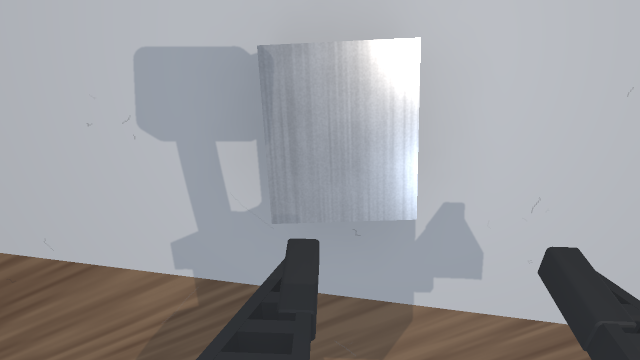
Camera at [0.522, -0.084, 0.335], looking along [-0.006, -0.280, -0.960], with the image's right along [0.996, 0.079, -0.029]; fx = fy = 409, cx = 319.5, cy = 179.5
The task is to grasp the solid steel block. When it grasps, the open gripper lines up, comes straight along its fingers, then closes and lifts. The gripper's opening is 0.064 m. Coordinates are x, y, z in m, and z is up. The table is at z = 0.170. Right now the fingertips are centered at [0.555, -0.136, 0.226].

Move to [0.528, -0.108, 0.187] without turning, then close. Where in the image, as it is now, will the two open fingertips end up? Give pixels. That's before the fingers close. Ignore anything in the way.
[254, 129] and [430, 134]

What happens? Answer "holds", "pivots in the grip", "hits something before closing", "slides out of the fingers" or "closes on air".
holds

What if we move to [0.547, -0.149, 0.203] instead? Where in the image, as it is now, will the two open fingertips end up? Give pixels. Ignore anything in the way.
[295, 255] and [477, 262]

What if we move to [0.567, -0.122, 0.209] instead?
[359, 191] and [560, 197]

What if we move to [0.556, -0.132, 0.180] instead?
[324, 192] and [486, 197]

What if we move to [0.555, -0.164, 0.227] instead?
[312, 334] and [521, 342]
